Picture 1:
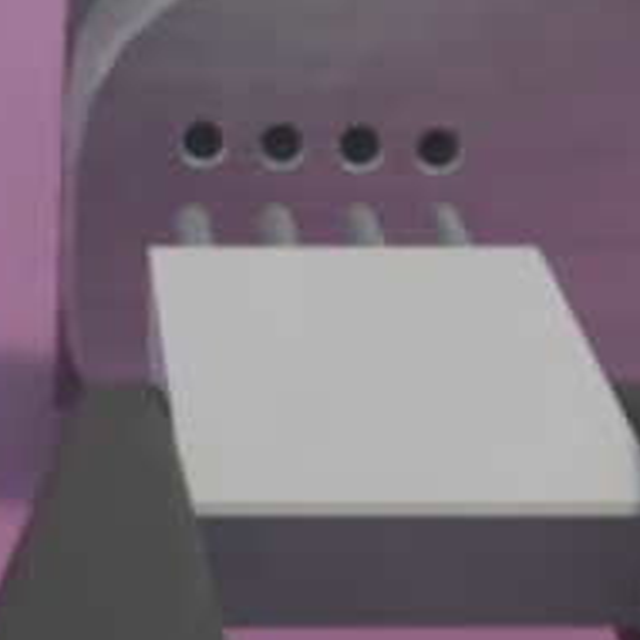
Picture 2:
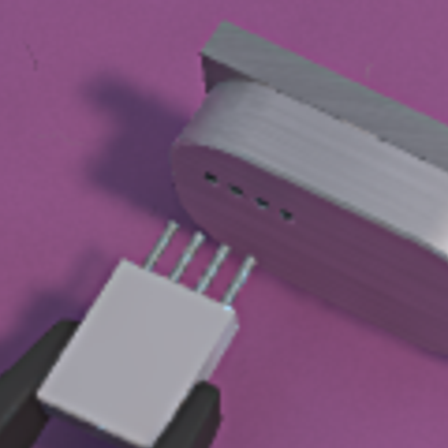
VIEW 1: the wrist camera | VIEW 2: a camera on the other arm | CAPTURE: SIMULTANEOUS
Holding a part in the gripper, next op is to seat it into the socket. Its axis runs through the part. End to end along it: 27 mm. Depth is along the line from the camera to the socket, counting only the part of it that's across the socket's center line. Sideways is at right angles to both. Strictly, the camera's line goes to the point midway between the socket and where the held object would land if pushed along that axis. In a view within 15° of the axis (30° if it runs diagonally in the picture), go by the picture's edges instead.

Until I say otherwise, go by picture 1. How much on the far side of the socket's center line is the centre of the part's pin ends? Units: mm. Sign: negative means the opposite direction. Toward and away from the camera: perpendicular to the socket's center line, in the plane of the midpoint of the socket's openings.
0.3
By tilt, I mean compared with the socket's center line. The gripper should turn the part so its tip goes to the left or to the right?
So the tip goes to the right.
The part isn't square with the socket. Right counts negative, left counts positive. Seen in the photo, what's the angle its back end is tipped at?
-2°
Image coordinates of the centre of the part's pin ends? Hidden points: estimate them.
[316, 220]
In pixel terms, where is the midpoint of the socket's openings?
[320, 146]
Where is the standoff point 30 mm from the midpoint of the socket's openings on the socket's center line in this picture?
[404, 483]
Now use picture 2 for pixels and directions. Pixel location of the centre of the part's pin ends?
[212, 241]
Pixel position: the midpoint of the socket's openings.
[248, 197]
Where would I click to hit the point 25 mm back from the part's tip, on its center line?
[106, 415]
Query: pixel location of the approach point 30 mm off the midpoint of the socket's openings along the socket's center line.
[114, 398]
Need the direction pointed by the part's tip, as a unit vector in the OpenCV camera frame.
[0.43, -0.82, 0.38]
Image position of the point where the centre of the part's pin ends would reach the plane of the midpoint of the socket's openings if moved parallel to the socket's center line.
[242, 196]
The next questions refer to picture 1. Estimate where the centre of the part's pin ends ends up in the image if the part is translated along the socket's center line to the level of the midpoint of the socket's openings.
[302, 158]
